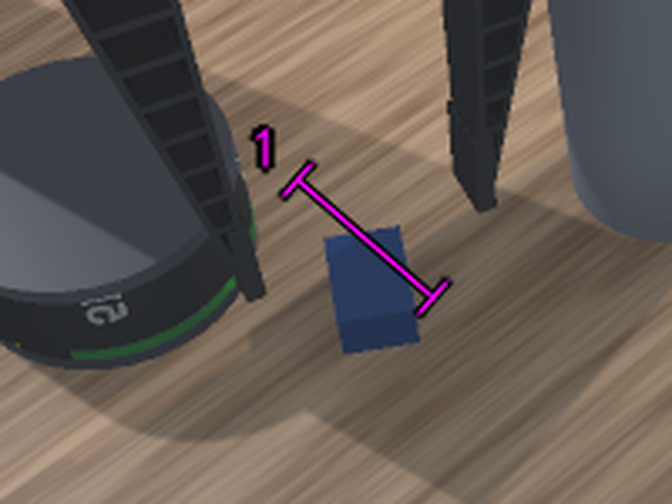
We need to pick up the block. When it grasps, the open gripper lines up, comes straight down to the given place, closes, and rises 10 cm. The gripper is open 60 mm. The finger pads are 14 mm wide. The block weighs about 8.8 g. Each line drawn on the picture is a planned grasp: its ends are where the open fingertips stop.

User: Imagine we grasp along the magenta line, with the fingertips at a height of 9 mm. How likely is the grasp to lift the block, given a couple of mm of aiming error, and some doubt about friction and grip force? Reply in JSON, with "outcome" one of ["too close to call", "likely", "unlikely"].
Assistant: {"outcome": "unlikely"}
